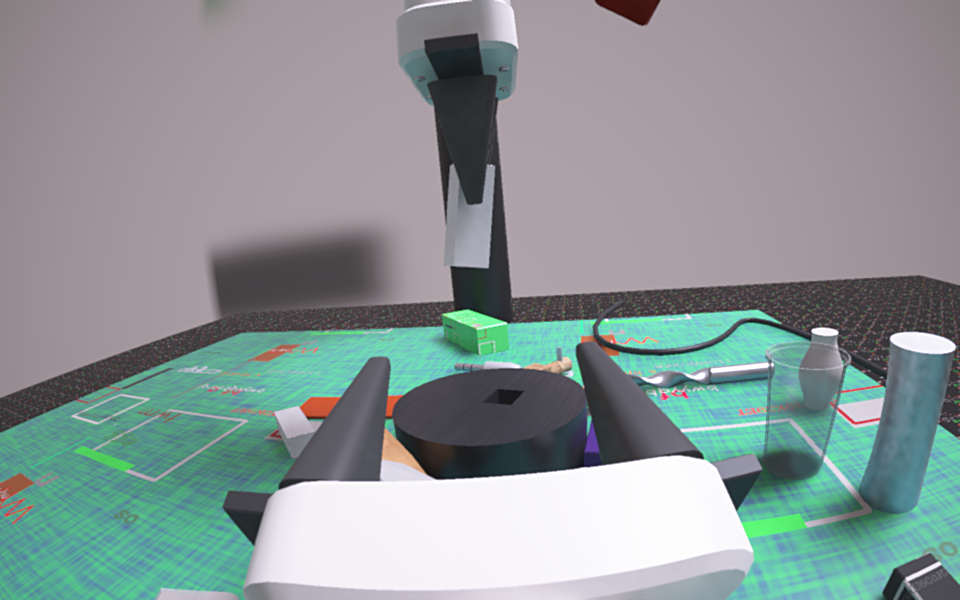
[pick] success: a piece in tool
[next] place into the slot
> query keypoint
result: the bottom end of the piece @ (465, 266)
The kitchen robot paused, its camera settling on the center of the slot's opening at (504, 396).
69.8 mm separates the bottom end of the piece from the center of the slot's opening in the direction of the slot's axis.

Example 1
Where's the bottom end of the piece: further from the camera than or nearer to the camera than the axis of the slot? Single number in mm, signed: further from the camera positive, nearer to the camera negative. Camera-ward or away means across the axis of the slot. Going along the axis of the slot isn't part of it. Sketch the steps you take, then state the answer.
Tip at (465, 266), slot at (504, 396)
Gap along the axis ≈ 69.8 mm
Pushed straight in, it lands at (479, 399)
Its miss has a component of 0.9 px nearer to the camera
Scale that way ≈ 0.71 px/mm
Offset = 0.9 / 0.71 = 1.3 mm
=> -1.3

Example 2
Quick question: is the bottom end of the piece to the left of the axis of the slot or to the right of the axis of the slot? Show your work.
Tip at (465, 266), slot at (504, 396)
Gap along the axis ≈ 69.8 mm
Pushed straight in, it lands at (479, 399)
Its miss has a component of 25.6 px to the left
Scale that way ≈ 1.91 px/mm
Offset = 25.6 / 1.91 = 13.4 mm
=> Left

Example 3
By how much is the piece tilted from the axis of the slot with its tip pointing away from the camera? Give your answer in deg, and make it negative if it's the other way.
-5

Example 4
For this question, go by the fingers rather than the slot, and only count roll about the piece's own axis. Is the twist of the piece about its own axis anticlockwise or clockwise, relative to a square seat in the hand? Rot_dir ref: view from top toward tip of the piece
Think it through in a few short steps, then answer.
Across its tip, its midline runs from (448, 265) to (482, 267)
Square in the fingers, that would run from (447, 265) to (484, 267)
So it's rolled about 27° anticlockwise
=> Anticlockwise

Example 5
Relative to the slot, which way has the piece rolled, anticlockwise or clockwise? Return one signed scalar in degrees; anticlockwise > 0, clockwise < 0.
-40

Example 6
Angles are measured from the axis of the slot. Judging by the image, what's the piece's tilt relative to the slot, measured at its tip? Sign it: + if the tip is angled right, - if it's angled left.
-9°

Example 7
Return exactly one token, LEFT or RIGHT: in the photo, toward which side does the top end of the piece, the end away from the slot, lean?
RIGHT

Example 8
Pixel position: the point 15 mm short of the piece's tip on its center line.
(467, 236)

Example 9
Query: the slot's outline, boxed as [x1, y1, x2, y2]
[482, 388, 525, 405]

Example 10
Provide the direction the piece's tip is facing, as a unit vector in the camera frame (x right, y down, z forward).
[-0.06, 0.99, 0.08]

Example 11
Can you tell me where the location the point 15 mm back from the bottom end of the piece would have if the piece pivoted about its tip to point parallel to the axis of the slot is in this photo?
(462, 236)
